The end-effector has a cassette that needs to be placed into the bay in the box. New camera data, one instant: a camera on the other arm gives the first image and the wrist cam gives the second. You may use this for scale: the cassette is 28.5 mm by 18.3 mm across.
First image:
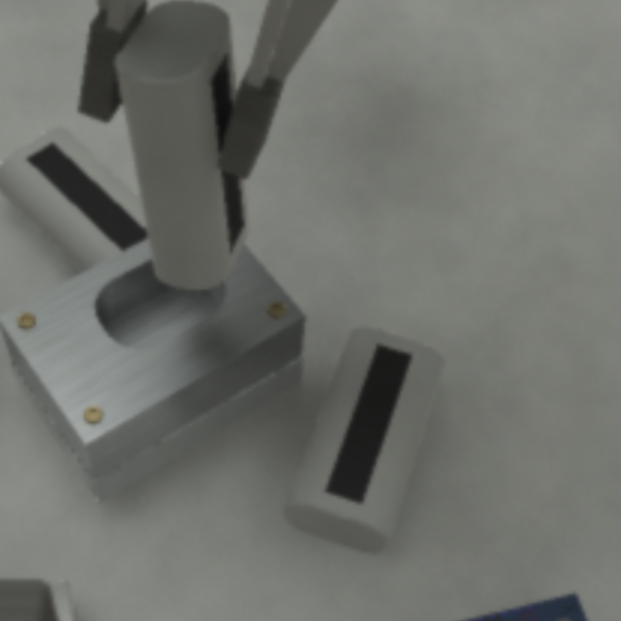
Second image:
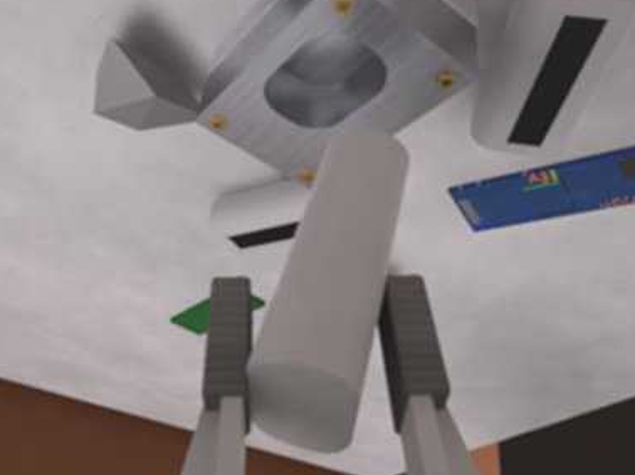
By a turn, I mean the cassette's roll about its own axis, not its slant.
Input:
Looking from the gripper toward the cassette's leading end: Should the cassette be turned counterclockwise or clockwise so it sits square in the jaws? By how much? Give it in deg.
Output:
Counterclockwise, 1°
